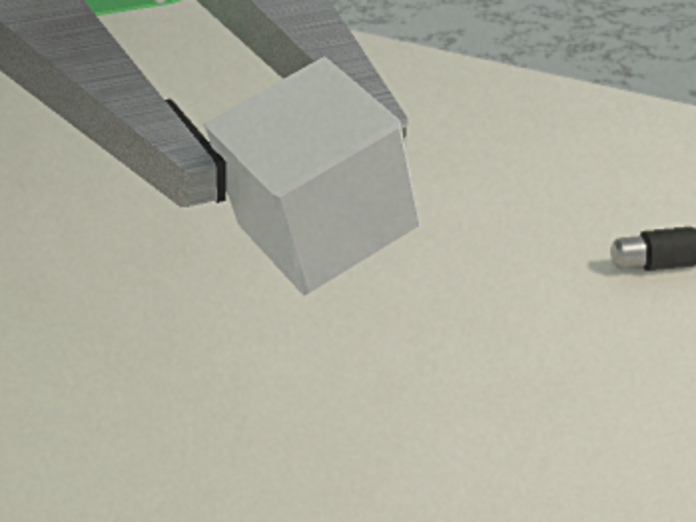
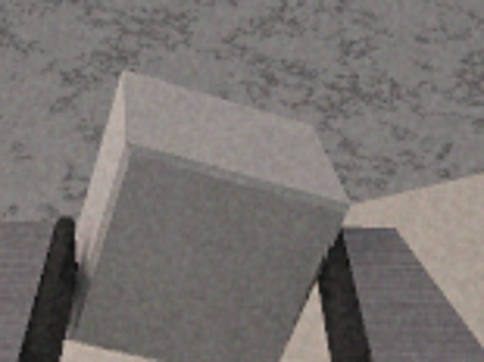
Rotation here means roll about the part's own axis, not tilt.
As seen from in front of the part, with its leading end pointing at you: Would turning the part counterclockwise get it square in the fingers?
No
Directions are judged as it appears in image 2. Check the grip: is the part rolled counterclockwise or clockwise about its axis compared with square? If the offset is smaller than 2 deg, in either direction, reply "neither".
Clockwise
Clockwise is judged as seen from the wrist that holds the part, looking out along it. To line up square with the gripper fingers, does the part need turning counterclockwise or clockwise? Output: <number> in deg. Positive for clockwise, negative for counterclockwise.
-18
